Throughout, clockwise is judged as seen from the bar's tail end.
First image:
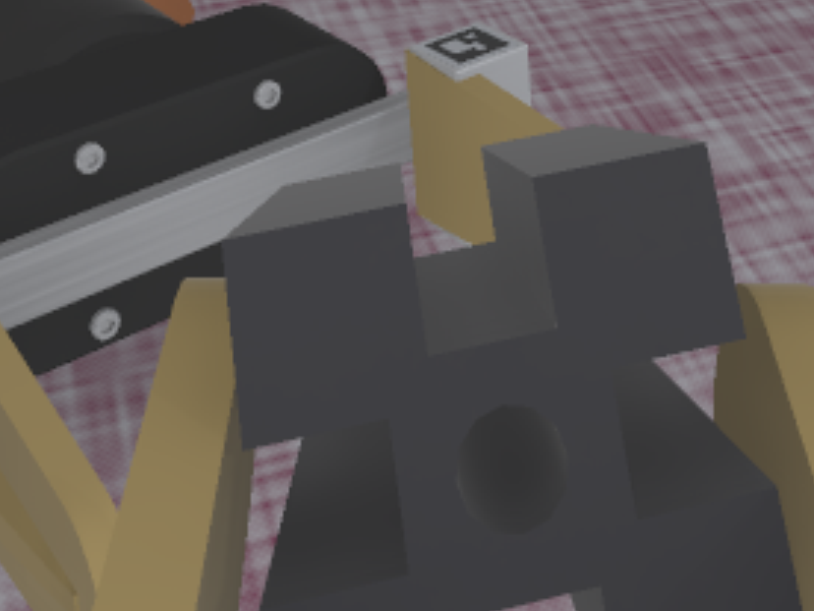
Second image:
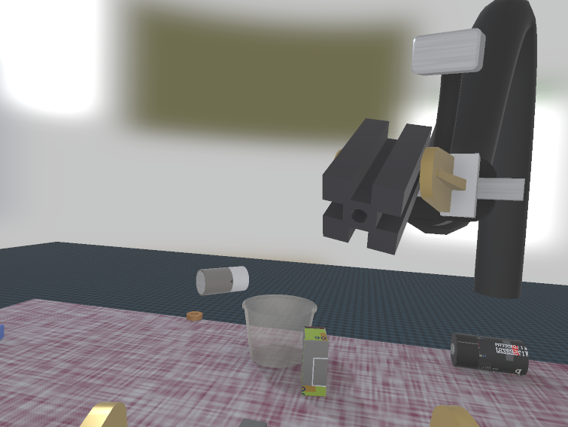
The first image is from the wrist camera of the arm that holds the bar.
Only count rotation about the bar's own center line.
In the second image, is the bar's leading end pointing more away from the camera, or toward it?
Toward
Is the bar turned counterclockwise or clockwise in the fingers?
Counterclockwise
